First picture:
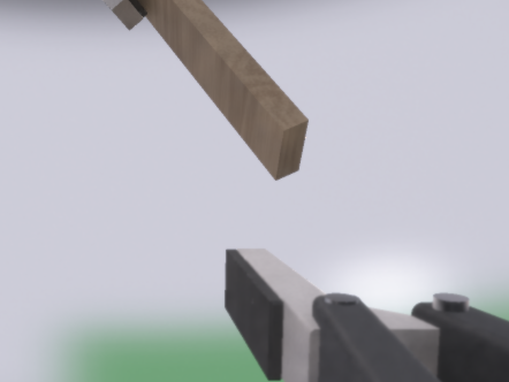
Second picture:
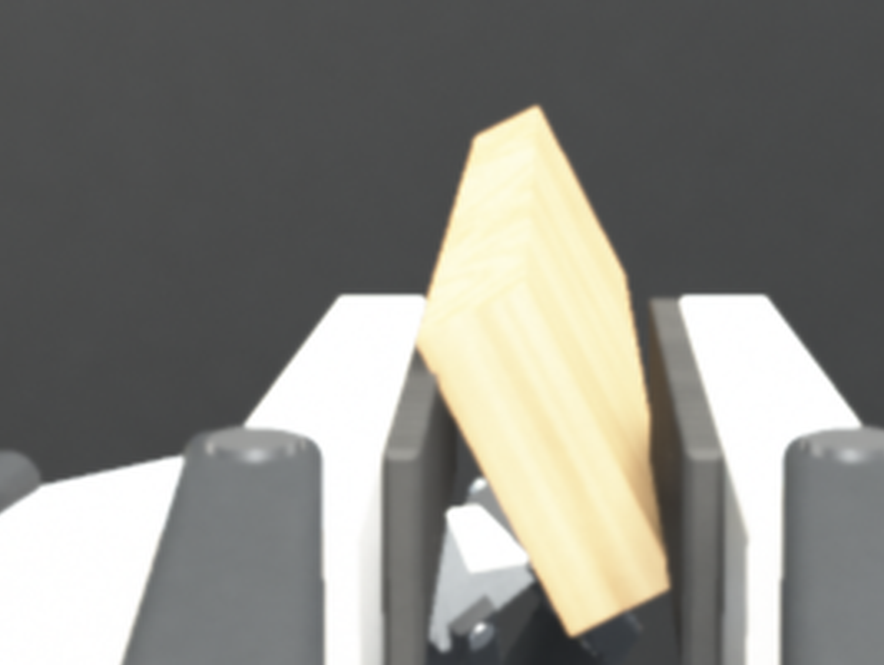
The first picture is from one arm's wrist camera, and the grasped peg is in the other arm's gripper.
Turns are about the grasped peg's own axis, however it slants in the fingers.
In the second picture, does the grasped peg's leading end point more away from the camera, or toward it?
away

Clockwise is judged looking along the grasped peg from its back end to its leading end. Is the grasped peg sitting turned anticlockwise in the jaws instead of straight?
yes

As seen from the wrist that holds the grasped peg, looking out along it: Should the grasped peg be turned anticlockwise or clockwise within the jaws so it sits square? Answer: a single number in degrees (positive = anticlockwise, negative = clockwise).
-27

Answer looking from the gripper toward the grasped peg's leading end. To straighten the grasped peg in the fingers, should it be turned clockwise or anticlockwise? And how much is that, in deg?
clockwise, 27°

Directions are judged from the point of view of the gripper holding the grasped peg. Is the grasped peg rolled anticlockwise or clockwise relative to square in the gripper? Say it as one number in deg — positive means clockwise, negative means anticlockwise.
-27
